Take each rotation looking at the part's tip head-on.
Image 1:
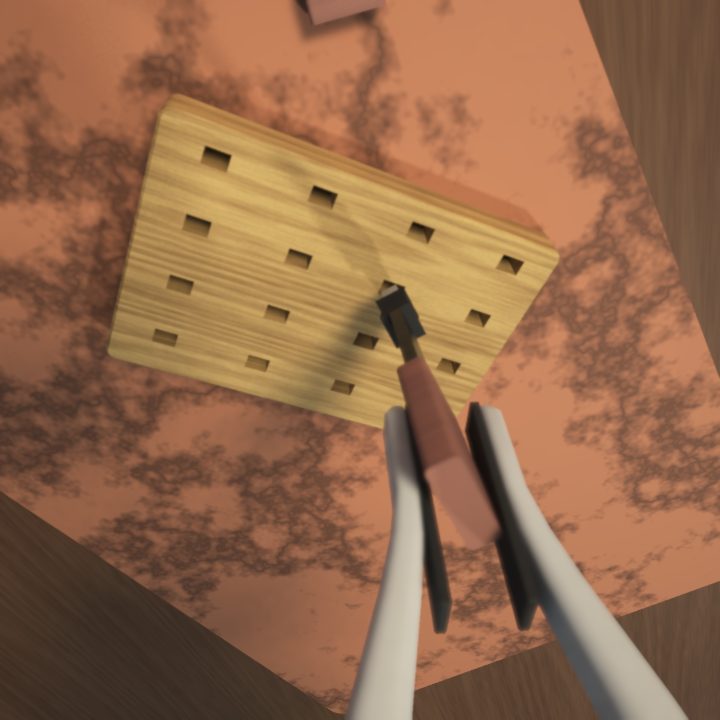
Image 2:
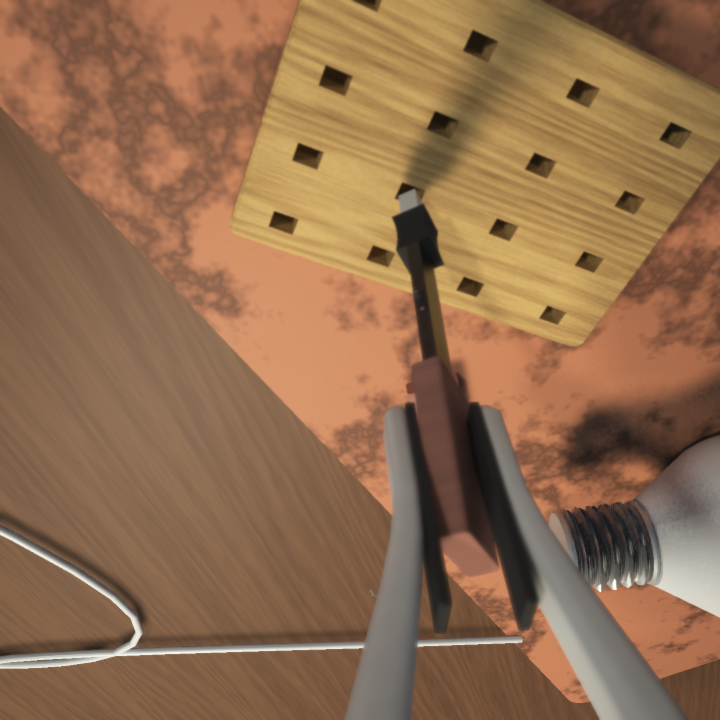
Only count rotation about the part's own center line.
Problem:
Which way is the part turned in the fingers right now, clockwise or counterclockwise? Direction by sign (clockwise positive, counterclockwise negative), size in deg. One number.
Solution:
29.0
